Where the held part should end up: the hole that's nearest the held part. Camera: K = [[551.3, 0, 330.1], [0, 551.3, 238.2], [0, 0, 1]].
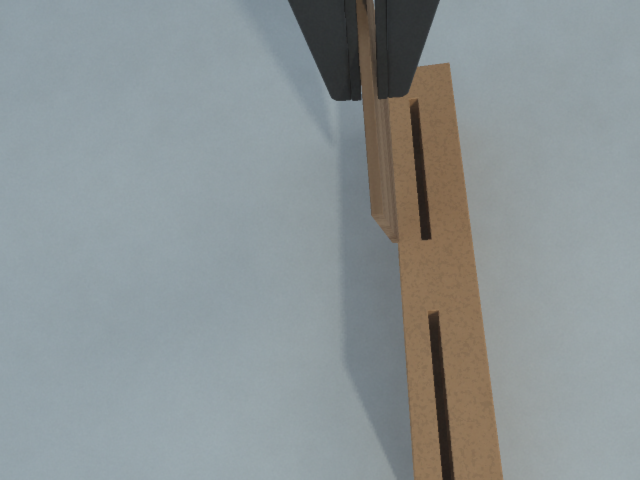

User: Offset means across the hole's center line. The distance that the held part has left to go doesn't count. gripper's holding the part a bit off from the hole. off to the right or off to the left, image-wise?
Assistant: to the left
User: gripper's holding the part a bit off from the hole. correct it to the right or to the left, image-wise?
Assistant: to the right
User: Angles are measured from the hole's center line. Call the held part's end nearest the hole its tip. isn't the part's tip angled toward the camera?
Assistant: no
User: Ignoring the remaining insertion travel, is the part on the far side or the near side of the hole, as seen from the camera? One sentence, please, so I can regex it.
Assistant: It is on the near side.
